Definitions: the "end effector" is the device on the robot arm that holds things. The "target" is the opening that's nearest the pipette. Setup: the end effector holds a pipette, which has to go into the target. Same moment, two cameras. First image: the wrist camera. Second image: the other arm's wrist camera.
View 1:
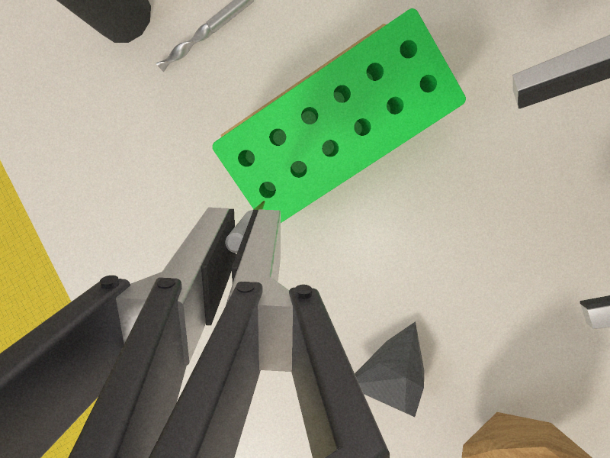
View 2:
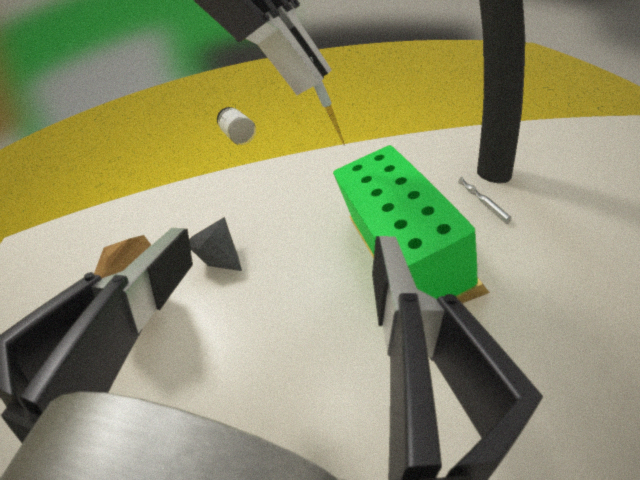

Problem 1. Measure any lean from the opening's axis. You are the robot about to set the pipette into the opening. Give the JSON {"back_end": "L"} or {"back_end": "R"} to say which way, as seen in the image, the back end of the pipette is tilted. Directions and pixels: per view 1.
{"back_end": "L"}

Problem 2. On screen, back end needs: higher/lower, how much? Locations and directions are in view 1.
Higher, 3°

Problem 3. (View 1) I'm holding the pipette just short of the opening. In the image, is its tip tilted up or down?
Up

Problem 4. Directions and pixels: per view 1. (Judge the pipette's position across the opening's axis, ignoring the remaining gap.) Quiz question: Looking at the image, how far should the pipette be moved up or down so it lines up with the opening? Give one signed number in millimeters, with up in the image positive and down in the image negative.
+4 mm

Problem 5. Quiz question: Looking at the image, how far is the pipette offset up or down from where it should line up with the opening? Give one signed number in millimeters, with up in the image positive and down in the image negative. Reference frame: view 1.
-4 mm

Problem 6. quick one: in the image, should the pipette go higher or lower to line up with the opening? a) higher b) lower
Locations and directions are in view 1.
a
